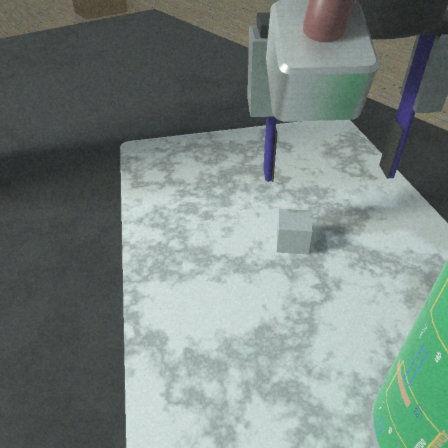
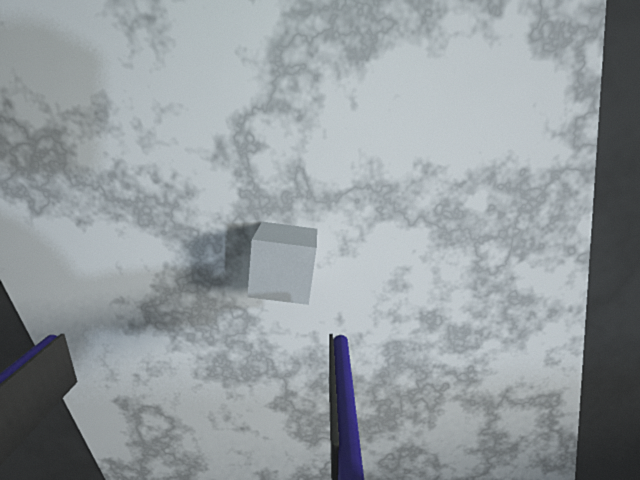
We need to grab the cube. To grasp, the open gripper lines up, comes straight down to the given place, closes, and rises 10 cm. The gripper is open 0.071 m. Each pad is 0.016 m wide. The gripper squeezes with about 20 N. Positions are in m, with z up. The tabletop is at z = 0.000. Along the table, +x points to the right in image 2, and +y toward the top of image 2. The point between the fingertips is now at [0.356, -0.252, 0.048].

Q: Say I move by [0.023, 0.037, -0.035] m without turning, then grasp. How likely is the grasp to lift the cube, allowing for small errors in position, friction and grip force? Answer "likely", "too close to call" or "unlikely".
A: unlikely

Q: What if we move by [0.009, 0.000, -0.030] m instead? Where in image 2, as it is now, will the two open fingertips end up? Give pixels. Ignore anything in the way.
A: [153, 303] and [352, 304]

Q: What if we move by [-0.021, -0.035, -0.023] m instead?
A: [78, 396] and [269, 396]

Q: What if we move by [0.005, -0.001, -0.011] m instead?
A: [113, 337] and [346, 337]

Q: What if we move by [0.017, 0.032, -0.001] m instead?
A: [114, 249] and [397, 248]
